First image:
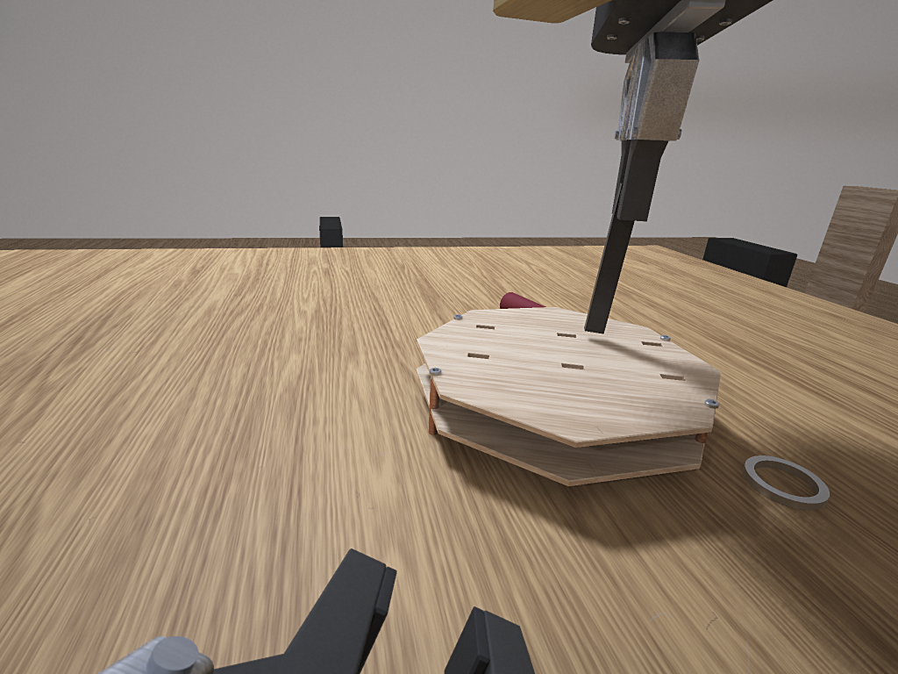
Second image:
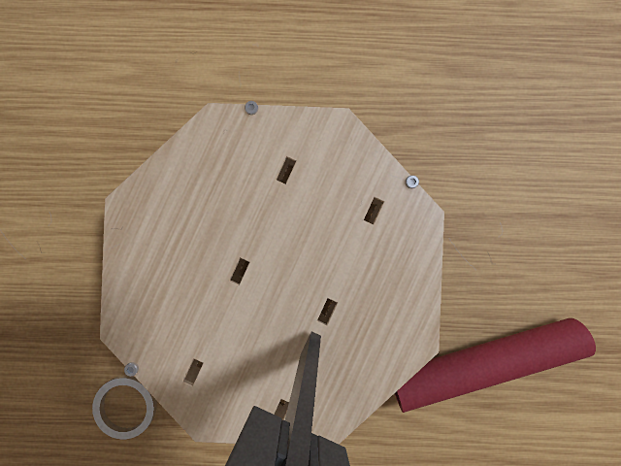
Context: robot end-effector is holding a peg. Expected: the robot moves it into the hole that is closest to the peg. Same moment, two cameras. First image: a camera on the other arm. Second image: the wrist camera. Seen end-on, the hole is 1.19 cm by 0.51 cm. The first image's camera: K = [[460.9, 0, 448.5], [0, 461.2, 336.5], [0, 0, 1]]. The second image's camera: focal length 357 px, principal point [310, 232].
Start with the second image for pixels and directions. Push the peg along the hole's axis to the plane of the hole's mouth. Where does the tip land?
[310, 341]

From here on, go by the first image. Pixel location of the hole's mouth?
[566, 335]

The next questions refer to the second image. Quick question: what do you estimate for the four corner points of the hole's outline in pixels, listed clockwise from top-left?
[327, 298], [337, 302], [326, 325], [316, 321]

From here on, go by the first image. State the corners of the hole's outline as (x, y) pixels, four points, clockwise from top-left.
[557, 332], [576, 334], [576, 337], [557, 335]

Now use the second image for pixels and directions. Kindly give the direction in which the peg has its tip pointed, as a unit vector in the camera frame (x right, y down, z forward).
[0.06, -0.04, 1.00]

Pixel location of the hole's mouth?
[327, 312]

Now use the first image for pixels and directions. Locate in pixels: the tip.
[593, 330]

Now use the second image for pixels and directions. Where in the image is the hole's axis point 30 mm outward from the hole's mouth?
[330, 329]

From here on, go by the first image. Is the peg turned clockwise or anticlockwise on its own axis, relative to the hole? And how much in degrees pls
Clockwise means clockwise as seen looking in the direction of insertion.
0 deg

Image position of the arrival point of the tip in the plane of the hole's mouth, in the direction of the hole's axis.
[592, 338]

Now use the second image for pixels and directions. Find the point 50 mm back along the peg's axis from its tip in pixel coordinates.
[300, 401]

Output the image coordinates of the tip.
[310, 344]

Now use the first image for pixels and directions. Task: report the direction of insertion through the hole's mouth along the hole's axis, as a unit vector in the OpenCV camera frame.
[-0.05, 0.92, 0.39]

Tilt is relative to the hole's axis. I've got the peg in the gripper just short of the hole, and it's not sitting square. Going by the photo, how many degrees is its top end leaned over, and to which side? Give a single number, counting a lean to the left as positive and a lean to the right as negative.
-4°

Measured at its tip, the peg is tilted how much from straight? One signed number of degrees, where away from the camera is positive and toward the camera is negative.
+2°

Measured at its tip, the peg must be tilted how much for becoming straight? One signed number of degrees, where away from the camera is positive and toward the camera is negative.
-2°

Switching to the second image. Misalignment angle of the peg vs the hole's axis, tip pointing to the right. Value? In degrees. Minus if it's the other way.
4

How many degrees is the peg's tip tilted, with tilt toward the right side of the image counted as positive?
4°
